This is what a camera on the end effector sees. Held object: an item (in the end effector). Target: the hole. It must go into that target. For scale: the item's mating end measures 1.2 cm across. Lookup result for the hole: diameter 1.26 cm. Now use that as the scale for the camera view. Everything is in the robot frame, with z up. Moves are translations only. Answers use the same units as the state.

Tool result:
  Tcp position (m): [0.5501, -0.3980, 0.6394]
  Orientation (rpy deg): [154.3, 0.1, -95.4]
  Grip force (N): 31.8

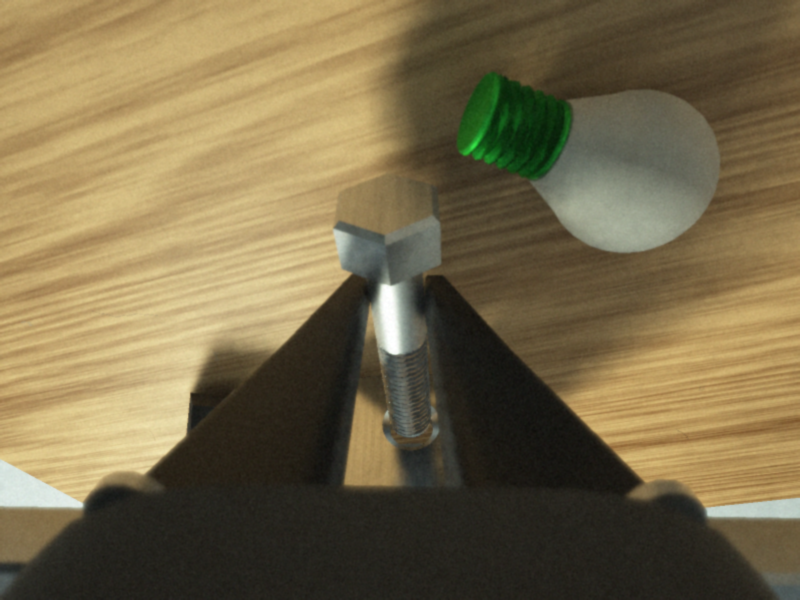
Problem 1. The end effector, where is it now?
[0.5501, -0.3980, 0.6394]
